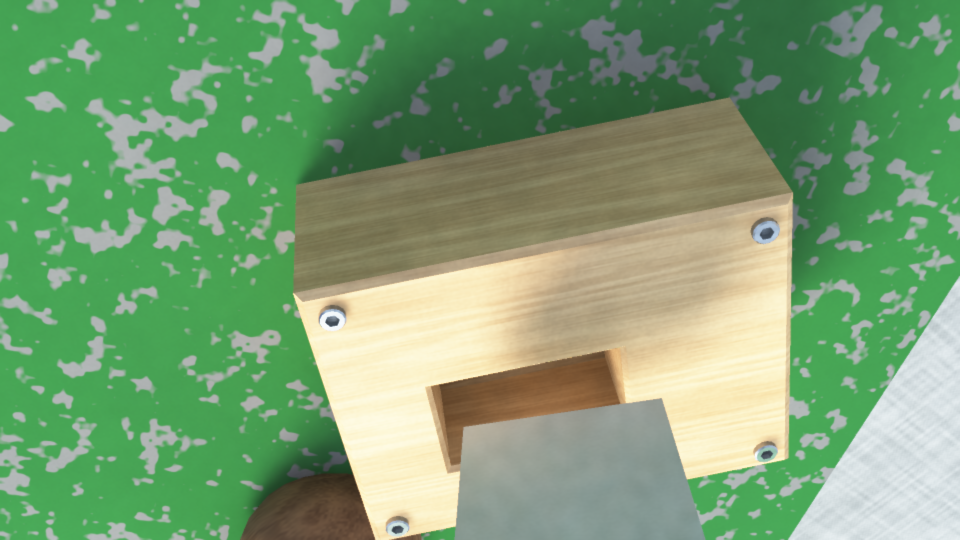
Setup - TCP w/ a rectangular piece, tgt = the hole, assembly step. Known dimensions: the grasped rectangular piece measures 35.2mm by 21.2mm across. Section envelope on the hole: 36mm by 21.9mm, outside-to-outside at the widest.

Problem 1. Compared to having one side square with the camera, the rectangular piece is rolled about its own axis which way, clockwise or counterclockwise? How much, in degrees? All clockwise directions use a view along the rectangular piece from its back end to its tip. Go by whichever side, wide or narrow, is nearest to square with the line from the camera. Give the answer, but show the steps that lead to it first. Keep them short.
Across its tip, its midline runs from (480, 474) to (661, 448)
Square to the camera, that would run from (480, 471) to (661, 452)
So it's rolled about 3° counterclockwise
=> counterclockwise, 3°

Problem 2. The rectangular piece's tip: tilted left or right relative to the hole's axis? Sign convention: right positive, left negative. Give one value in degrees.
4

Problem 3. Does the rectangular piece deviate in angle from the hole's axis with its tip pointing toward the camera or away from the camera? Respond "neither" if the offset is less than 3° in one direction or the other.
away

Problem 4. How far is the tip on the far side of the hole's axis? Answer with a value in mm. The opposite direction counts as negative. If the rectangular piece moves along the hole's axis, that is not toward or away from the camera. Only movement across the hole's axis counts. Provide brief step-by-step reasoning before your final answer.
Tip at (570, 461), hole at (533, 412)
Gap along the axis ≈ 15.0 mm
Pushed straight in, it lands at (555, 405)
Its miss has a component of 1.7 px toward the camera
Scale that way ≈ 3.77 px/mm
Offset = 1.7 / 3.77 = 0.5 mm
=> -0.5

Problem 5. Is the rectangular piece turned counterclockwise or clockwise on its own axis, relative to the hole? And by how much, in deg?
0°

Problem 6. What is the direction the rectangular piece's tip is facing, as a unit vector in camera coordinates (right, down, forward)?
[0.02, -0.33, 0.94]

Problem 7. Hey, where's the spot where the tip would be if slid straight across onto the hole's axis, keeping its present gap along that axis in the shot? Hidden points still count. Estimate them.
(546, 469)

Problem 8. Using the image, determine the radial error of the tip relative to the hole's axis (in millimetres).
4.4 mm
